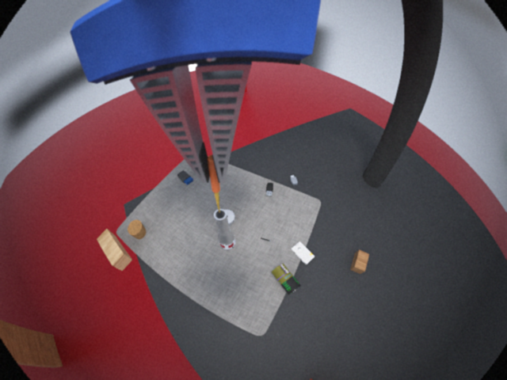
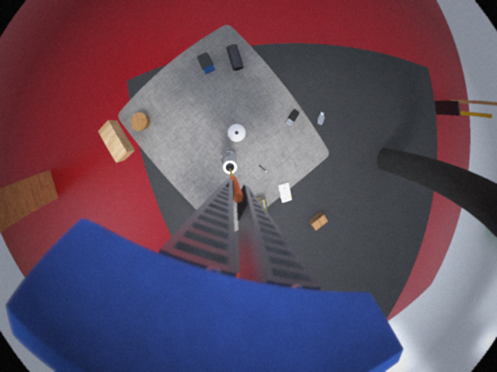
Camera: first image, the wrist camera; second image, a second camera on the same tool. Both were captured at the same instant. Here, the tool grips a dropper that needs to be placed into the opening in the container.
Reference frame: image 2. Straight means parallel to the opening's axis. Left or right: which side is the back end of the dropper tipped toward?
Right
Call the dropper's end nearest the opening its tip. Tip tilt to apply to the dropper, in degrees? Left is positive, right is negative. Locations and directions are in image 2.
-2°
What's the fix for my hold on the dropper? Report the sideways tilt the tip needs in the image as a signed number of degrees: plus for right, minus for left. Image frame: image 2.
2°
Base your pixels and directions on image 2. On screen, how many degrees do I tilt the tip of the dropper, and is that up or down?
4°, down
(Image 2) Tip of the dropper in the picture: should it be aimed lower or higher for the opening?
lower
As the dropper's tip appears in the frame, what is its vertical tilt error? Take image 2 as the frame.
Tip tilted up
